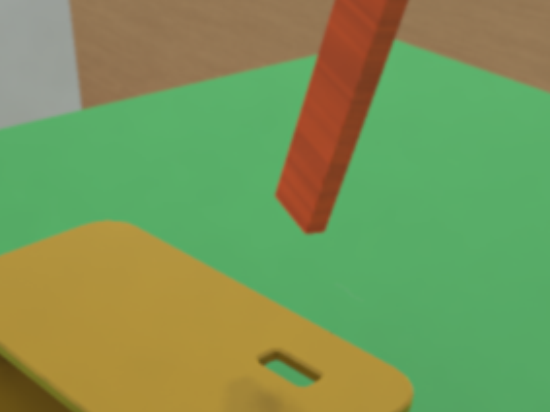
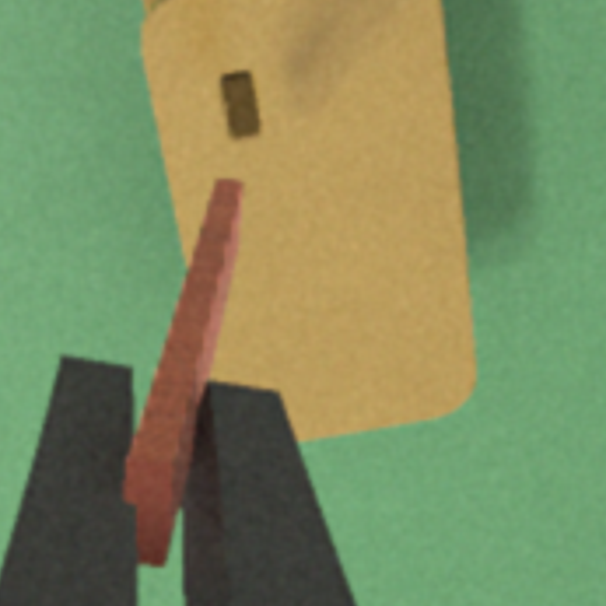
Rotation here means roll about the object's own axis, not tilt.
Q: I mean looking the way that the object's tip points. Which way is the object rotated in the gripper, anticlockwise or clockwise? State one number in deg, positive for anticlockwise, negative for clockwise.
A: 10
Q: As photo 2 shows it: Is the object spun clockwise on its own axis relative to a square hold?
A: no
